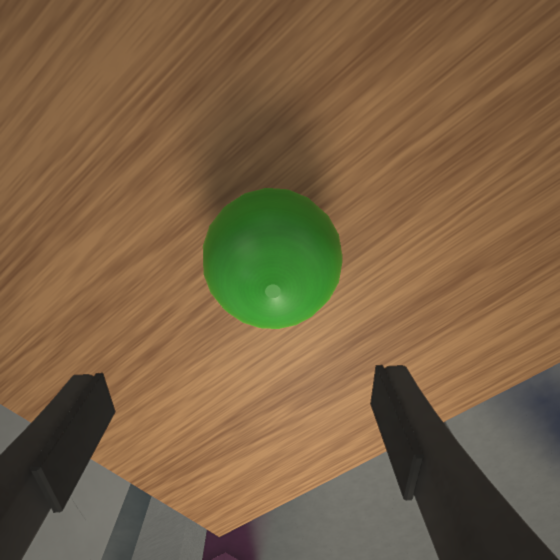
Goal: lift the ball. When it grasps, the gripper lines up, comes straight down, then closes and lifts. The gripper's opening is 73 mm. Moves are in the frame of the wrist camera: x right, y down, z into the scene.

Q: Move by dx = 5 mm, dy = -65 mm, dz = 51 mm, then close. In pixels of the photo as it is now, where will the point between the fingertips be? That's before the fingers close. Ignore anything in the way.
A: (267, 198)

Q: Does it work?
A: No.
